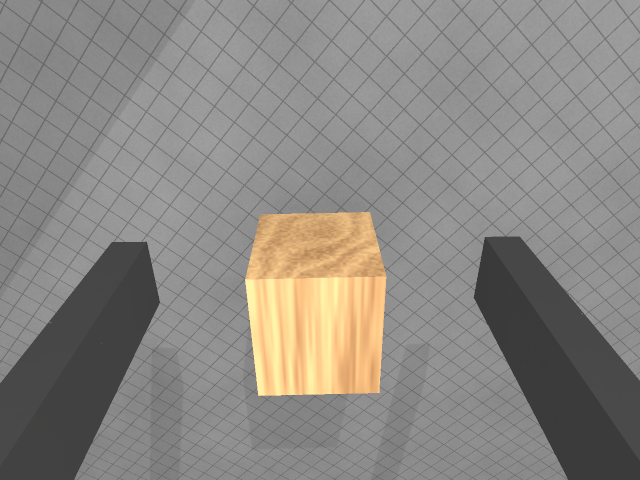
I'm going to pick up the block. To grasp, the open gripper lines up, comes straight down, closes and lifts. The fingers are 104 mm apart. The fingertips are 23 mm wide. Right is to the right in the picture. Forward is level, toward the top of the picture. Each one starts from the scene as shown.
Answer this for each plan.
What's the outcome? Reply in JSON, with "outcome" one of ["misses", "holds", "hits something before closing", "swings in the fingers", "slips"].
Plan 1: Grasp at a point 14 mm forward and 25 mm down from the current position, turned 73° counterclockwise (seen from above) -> {"outcome": "hits something before closing"}
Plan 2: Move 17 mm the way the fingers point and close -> {"outcome": "holds"}
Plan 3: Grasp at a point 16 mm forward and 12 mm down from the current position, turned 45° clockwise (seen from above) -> {"outcome": "slips"}
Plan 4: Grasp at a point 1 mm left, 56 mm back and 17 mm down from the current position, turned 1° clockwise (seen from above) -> {"outcome": "holds"}
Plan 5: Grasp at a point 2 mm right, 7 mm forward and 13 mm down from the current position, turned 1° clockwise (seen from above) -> {"outcome": "holds"}
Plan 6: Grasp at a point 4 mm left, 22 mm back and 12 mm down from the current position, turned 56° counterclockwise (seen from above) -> {"outcome": "holds"}
